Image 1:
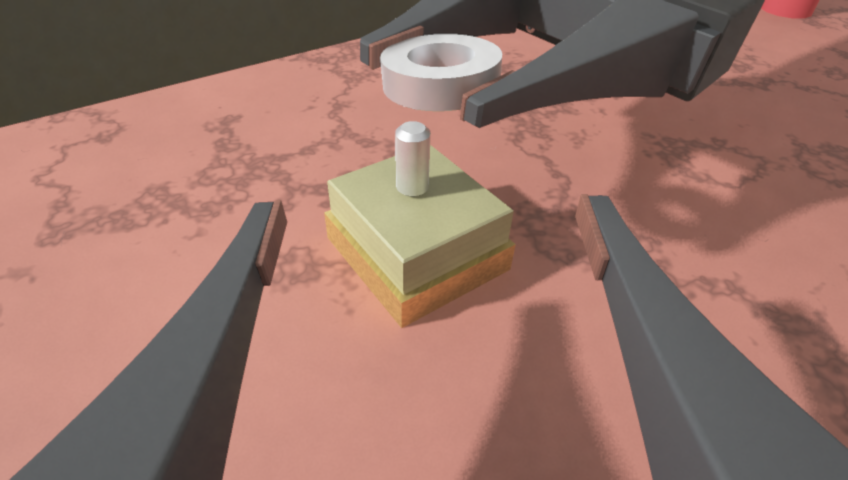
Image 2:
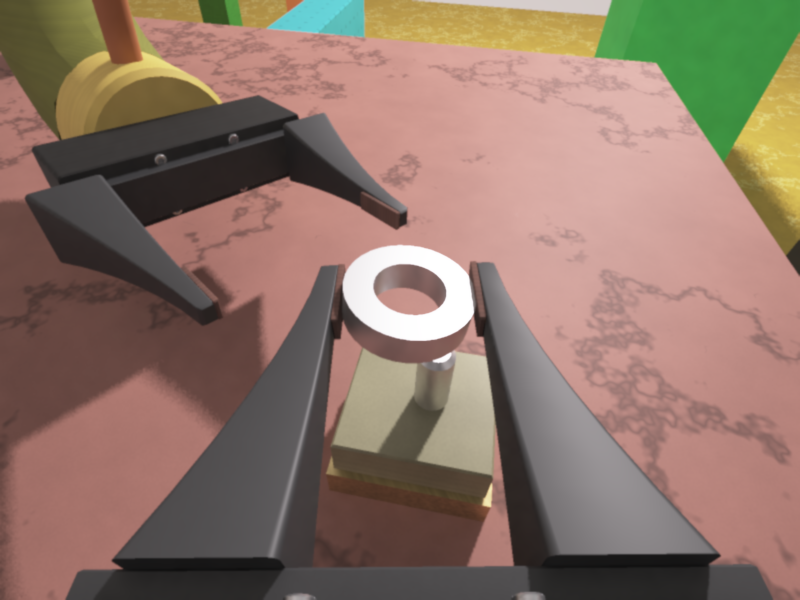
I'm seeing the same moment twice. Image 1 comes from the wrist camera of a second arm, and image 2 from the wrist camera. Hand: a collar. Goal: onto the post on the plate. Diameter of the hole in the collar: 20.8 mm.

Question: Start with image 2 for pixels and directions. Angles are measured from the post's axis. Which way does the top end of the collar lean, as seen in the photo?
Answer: Right
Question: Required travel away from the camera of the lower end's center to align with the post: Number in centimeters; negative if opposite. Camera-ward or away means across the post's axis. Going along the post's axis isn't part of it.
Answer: 0.25
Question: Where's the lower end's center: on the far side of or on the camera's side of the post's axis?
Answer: Camera's side
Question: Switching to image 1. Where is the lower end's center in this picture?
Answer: (441, 85)
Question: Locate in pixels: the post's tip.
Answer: (413, 127)
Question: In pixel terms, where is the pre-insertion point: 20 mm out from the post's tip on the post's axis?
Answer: (413, 73)
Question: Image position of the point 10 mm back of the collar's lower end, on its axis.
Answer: (441, 54)
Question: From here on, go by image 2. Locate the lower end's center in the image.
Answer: (405, 312)
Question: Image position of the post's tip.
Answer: (437, 351)
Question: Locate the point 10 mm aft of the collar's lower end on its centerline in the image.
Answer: (410, 288)
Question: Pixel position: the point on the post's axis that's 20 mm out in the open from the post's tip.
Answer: (443, 309)
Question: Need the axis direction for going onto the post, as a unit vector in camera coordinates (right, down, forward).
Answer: [-0.03, 0.70, 0.71]
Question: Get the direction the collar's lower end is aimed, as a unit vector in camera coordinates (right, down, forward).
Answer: [-0.12, 0.70, 0.71]
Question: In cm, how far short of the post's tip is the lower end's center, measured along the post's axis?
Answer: 1.95 cm
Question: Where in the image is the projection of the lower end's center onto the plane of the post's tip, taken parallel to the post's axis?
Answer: (403, 353)
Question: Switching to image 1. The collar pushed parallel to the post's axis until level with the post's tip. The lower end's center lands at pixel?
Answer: (438, 138)
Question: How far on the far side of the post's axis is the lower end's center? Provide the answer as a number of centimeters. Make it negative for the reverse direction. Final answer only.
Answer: -0.67
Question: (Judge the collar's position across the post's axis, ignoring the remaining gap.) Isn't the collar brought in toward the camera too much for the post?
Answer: Yes
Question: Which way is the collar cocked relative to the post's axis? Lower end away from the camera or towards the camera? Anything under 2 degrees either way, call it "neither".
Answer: Towards
